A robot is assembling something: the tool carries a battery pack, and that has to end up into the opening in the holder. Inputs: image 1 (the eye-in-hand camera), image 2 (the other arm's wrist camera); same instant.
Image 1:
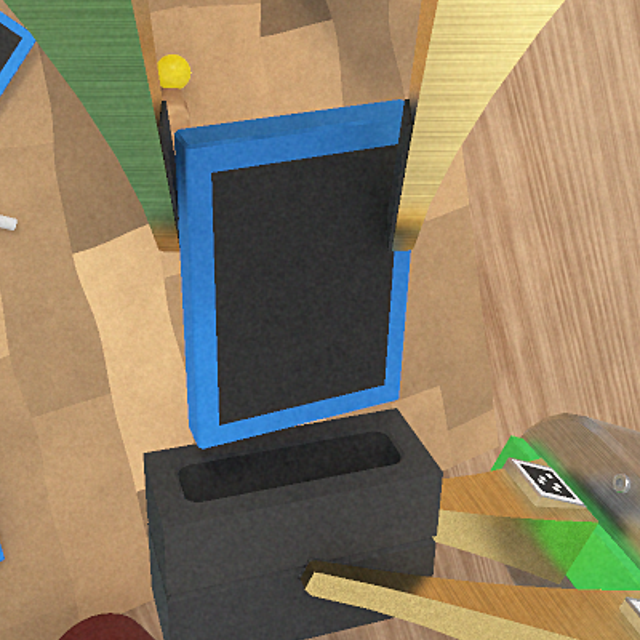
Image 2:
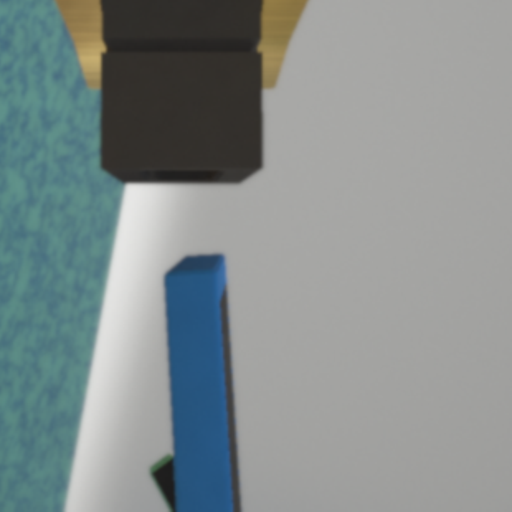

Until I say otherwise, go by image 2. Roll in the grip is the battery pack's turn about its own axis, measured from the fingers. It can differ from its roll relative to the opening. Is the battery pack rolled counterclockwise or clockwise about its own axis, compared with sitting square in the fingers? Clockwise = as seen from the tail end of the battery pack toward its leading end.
counterclockwise

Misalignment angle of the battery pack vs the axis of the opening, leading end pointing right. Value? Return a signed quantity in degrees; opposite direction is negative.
-3

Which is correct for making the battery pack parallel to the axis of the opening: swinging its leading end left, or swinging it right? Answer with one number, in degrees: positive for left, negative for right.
-3

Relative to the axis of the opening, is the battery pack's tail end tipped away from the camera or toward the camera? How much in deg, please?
away, 1°

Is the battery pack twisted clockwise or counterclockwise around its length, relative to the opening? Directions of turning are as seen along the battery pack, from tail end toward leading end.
counterclockwise

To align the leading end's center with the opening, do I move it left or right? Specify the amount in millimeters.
left, 2.7 mm

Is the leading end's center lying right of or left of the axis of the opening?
right
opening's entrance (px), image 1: (291, 462)
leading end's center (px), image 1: (296, 413)
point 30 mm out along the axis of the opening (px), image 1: (293, 334)
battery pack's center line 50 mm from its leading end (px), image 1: (300, 179)
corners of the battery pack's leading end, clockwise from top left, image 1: (190, 426), (381, 380), (397, 400), (201, 449)
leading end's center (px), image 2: (197, 261)
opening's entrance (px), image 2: (181, 177)
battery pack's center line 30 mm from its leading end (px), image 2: (209, 449)
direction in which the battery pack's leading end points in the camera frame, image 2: [-0.06, -0.99, 0.14]
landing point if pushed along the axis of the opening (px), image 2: (197, 177)
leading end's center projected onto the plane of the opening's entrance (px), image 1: (295, 470)
